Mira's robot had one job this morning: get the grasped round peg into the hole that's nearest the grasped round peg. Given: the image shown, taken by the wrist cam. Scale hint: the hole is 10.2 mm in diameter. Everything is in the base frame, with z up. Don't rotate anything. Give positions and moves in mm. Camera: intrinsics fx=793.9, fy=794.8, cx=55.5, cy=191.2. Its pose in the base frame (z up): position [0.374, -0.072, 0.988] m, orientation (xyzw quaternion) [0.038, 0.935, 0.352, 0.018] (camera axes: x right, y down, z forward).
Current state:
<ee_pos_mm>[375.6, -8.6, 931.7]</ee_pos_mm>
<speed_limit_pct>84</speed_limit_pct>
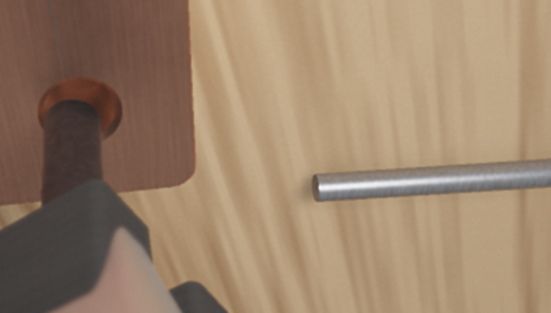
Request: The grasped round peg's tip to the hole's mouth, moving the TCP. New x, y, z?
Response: [374.4, -9.3, 931.6]

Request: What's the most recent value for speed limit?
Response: 84%

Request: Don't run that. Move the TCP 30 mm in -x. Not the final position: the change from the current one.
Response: [-30.0, 0.0, 0.0]
